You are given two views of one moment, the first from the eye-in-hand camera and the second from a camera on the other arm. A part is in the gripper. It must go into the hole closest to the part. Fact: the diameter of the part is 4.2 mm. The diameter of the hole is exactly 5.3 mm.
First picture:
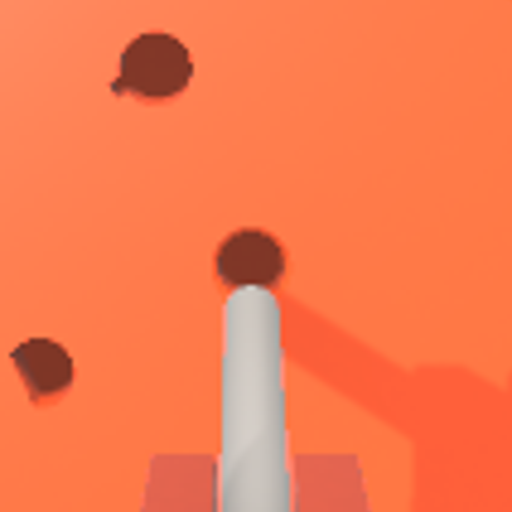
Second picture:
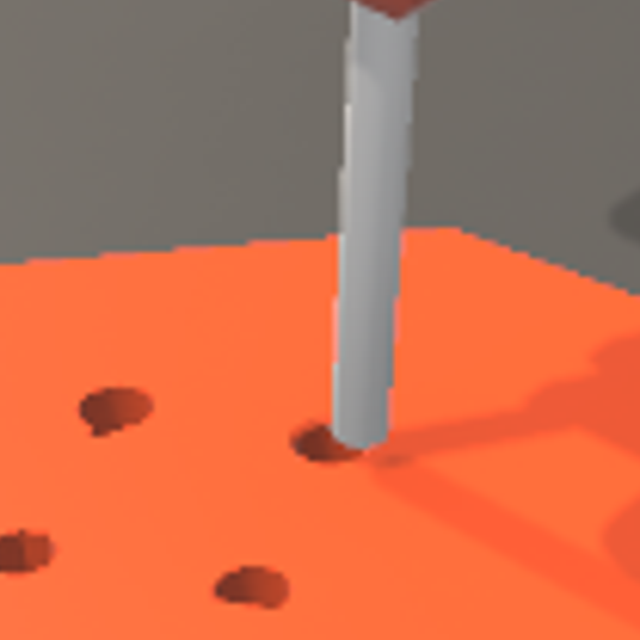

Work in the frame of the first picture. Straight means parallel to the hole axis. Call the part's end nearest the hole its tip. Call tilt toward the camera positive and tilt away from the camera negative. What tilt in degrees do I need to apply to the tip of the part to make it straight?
-5°

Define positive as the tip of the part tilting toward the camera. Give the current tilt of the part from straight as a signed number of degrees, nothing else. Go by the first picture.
5

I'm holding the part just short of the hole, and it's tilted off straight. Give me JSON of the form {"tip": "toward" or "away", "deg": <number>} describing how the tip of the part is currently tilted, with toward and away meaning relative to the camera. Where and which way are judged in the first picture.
{"tip": "toward", "deg": 5}

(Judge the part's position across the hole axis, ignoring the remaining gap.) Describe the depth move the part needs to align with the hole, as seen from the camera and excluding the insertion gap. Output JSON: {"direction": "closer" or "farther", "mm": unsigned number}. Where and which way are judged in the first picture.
{"direction": "closer", "mm": 2.8}
